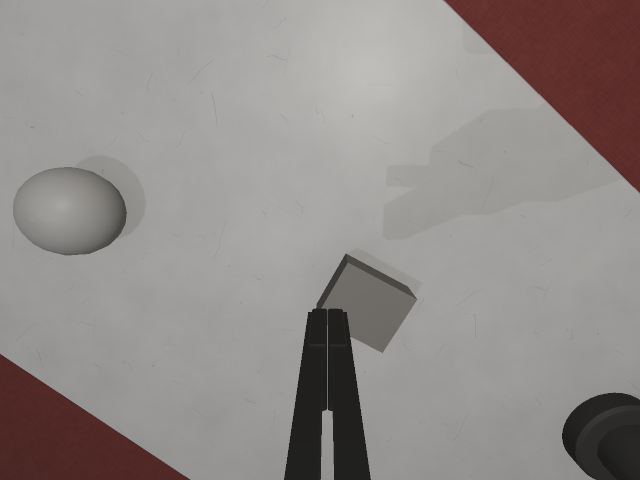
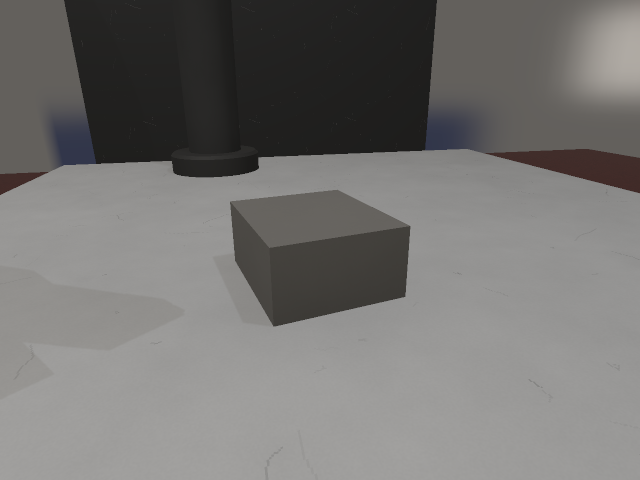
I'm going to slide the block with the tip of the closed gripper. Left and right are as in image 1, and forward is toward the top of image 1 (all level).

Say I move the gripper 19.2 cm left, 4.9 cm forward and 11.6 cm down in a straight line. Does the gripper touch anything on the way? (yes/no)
yes
